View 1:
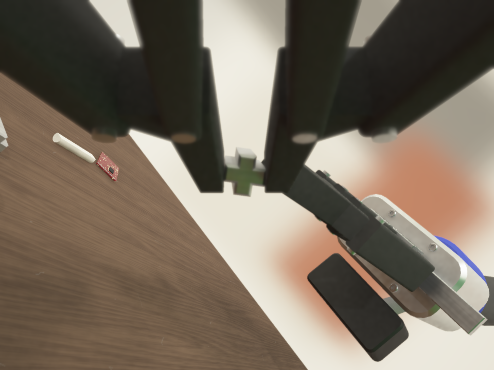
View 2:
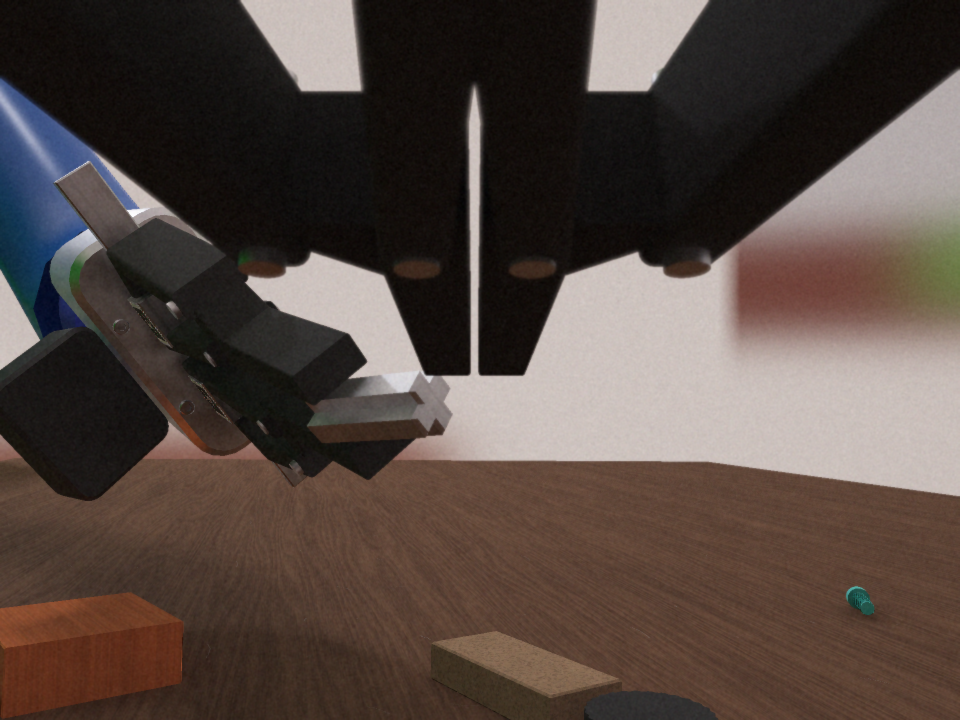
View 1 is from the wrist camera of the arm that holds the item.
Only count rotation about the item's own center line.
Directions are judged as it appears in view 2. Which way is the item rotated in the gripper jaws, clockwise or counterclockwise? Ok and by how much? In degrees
counterclockwise, 8 deg
